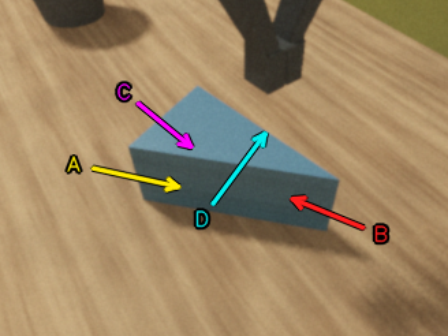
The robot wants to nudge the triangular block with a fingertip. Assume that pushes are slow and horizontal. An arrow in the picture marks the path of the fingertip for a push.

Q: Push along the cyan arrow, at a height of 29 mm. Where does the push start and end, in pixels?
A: From [213, 203] to [265, 133]

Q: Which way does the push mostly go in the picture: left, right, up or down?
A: up

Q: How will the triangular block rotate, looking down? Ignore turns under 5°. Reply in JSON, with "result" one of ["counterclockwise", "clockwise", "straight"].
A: {"result": "counterclockwise"}
